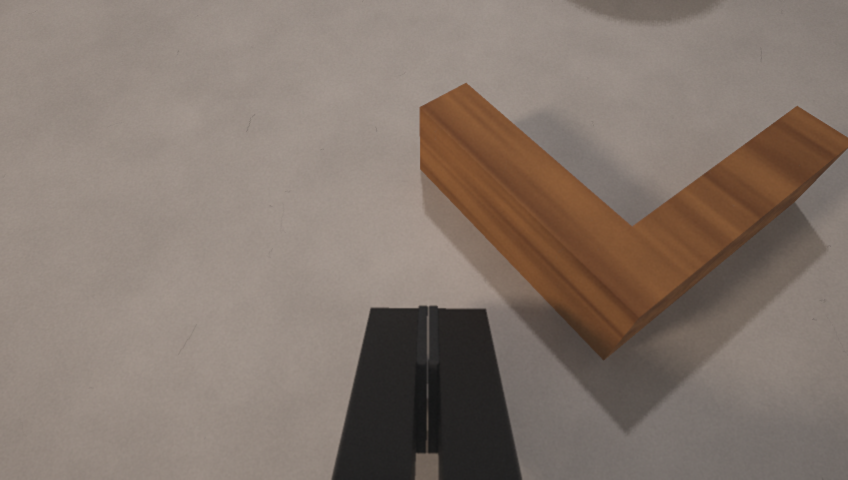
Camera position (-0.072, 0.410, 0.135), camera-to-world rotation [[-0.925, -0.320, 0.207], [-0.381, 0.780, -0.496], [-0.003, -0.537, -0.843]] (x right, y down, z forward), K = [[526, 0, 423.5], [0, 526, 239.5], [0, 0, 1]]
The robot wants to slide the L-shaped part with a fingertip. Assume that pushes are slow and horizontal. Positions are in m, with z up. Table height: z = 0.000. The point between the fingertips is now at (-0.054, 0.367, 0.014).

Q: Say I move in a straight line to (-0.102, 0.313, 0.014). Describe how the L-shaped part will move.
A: It slides, and turns counterclockwise by about 30° (seen from above).
